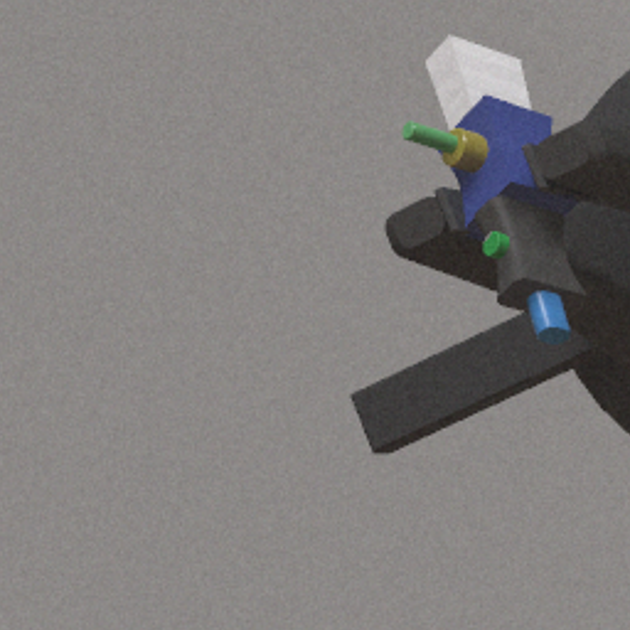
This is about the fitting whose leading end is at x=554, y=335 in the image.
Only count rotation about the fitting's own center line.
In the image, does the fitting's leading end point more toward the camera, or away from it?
Toward

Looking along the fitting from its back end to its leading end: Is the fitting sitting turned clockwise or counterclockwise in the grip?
Clockwise
